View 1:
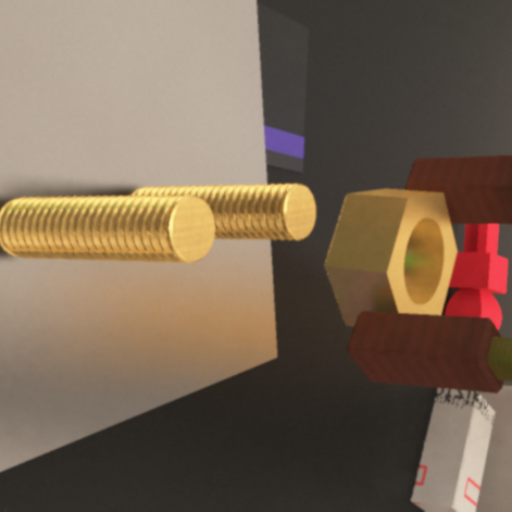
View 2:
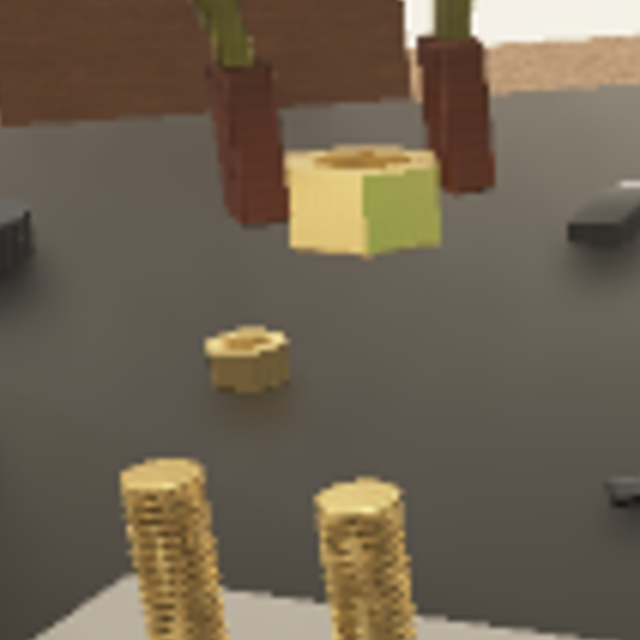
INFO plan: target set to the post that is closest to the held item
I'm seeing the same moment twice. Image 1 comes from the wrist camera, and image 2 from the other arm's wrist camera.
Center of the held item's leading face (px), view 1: (364, 254)
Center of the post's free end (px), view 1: (194, 228)
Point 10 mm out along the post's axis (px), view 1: (250, 229)
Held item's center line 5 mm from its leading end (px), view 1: (399, 258)
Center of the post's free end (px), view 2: (357, 495)
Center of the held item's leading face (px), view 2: (365, 238)
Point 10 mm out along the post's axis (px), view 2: (347, 414)
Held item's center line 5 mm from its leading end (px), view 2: (363, 192)
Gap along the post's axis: 30.0 mm
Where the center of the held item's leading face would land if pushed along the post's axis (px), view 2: (395, 490)
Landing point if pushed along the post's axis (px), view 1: (178, 250)

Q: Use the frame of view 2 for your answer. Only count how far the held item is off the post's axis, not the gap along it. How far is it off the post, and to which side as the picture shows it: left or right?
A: 4.4 mm to the right

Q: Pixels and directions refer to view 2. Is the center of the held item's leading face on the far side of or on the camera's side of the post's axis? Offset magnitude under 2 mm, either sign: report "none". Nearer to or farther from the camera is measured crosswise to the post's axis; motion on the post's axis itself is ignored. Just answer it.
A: none

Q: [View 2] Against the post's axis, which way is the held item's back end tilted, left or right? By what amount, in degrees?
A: Right, 3°

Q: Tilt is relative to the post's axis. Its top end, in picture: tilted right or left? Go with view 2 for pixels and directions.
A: right

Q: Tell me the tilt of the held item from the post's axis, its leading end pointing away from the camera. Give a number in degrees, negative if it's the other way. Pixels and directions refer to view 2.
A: -3

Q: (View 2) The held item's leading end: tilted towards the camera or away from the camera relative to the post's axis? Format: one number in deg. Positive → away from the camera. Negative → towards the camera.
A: -3

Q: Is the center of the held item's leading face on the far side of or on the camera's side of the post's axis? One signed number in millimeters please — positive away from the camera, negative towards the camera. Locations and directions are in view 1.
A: -3.1
